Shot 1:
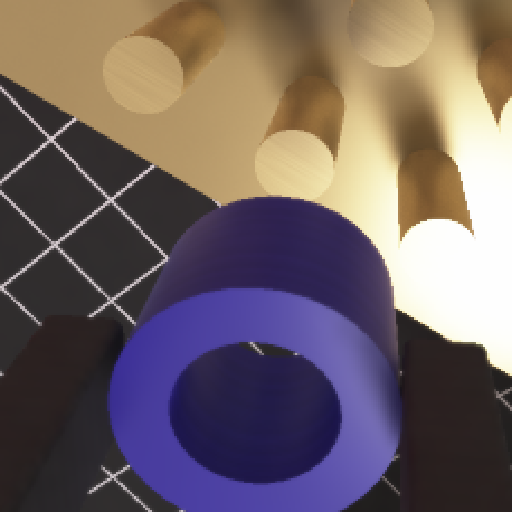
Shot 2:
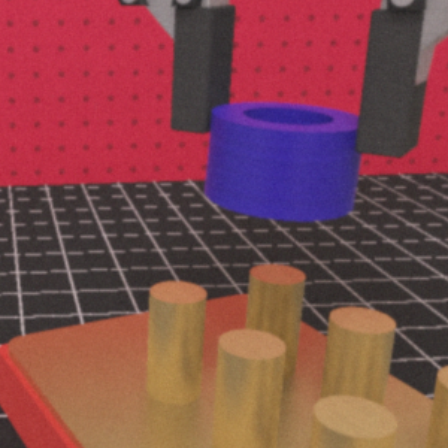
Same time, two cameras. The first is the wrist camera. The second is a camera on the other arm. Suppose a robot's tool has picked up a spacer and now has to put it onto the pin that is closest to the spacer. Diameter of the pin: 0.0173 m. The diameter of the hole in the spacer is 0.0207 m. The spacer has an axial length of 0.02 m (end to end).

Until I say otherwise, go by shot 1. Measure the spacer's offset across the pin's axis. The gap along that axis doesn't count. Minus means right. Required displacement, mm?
3 mm

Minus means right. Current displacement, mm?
-3 mm

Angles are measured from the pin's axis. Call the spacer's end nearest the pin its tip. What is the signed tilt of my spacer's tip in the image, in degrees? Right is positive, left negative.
-2°

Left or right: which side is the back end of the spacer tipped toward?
Right
